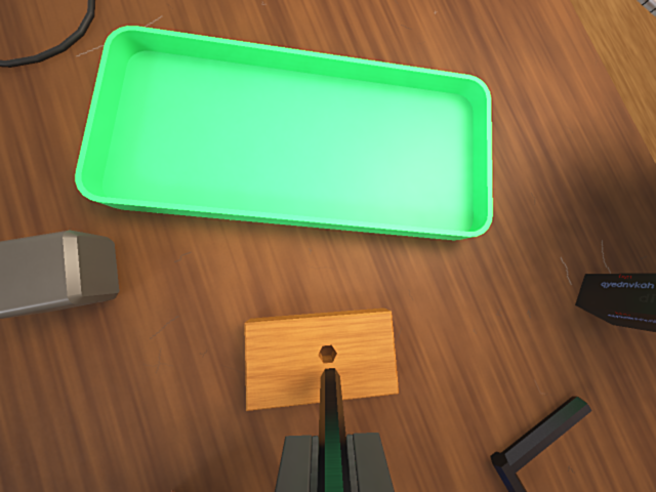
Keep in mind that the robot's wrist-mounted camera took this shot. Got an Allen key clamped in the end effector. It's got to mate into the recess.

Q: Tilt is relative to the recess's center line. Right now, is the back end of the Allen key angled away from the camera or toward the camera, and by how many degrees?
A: Away from the camera, 11 degrees

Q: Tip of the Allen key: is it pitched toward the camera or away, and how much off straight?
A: Toward, 11°

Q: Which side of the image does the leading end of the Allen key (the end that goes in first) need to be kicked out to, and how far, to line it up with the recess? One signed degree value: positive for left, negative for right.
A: 7°

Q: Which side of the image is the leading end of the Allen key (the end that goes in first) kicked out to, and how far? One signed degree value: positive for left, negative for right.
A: -7°

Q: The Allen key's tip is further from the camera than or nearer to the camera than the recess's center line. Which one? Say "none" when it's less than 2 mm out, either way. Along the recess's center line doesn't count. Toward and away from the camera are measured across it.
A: Further

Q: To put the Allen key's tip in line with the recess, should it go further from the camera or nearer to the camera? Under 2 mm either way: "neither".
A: Nearer

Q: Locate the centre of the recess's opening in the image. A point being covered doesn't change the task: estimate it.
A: (327, 354)

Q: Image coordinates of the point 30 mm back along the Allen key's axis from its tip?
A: (332, 444)

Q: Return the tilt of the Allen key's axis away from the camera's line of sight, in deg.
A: 34°

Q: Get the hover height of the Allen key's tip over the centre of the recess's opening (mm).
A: 10.5 mm

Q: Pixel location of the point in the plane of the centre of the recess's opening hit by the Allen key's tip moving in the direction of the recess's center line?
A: (328, 365)
